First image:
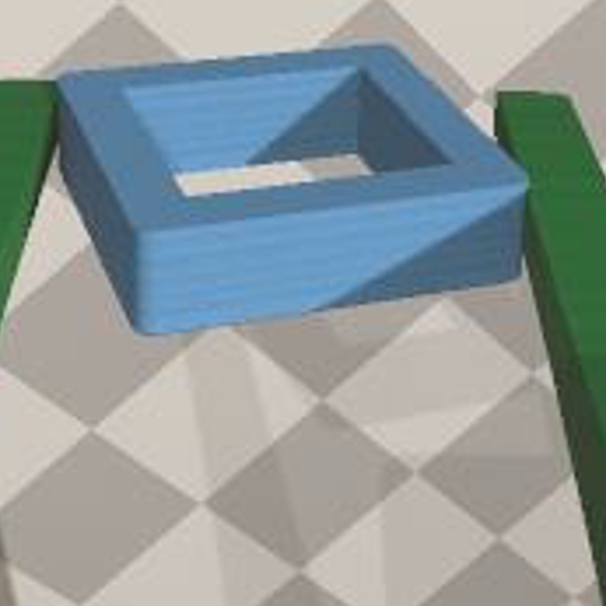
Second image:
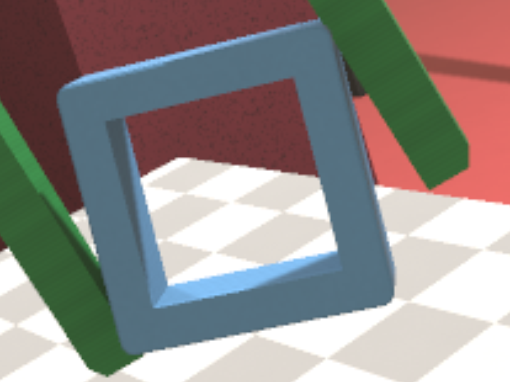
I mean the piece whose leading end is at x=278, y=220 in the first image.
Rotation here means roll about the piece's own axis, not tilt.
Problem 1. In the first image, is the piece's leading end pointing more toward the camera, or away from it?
away
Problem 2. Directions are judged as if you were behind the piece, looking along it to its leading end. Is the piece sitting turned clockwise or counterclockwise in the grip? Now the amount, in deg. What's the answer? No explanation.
18° counterclockwise
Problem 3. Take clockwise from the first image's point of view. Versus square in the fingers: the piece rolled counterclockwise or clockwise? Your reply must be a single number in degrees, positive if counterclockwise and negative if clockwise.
18
